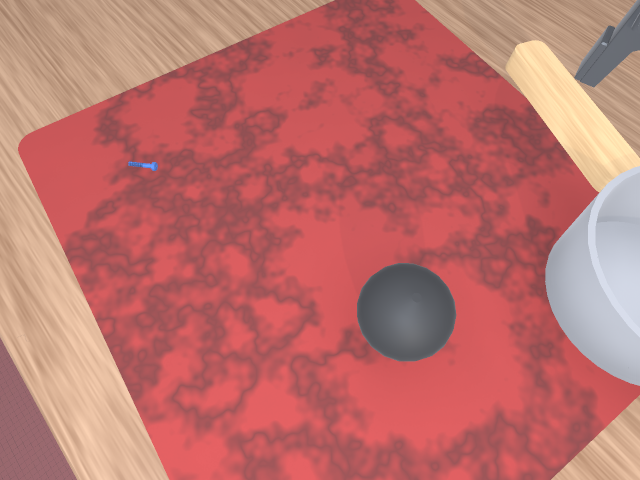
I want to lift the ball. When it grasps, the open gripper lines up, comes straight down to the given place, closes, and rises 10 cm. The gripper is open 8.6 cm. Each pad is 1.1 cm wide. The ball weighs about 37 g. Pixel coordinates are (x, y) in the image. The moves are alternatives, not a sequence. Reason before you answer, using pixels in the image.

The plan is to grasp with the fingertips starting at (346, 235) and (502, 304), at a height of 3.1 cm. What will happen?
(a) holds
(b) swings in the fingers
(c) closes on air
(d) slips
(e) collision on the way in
Way in: clear.
The fingers overlap it by 1.1 cm from their tips.
They meet a corner or a slope.
That's too steep for friction to hold.
Answer: d

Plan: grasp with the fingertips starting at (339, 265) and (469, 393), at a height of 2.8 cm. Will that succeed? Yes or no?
Way in: clear.
The fingers overlap it by 2.1 cm from their tips.
Width at the pads: 4.7 cm
Once gripped, the pads press on it about 15° from head-on.
Weight: about 37 g
Center of mass: (405, 311), 0.8 cm horizontally from the middle of where it's gripped
The pads can hold that.
Answer: Yes

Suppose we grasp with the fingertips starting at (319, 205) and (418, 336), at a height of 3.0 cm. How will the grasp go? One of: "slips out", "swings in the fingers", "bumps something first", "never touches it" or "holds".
Way in: a finger hits the ball at (430, 328).
Answer: bumps something first

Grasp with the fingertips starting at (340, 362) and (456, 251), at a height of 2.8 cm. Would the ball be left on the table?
Way in: clear.
The fingers overlap it by 2.1 cm from their tips.
Width at the pads: 4.7 cm
Once gripped, the pads press on it about 10° from head-on.
Weight: about 37 g
Center of mass: (405, 311), 0.4 cm horizontally from the middle of where it's gripped
The pads can hold that.
Answer: No.

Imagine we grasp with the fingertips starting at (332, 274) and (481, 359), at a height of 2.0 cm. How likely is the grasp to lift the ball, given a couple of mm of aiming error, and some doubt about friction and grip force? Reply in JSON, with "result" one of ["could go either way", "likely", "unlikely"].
Way in: clear.
The fingers overlap it by 2.9 cm from their tips.
Width at the pads: 4.8 cm
Once gripped, the pads press on it head-on.
Weight: about 37 g
Center of mass: (405, 311), 0.1 cm horizontally from the middle of where it's gripped
The pads can hold that.
Answer: {"result": "likely"}
